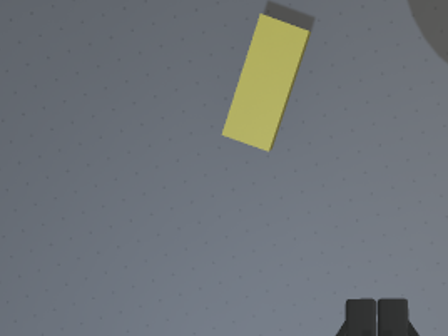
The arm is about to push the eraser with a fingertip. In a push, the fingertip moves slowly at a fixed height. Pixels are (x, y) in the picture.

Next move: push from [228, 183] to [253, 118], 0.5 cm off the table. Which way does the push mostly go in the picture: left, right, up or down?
up

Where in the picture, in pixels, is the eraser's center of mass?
[266, 83]

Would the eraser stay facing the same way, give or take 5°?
Yes
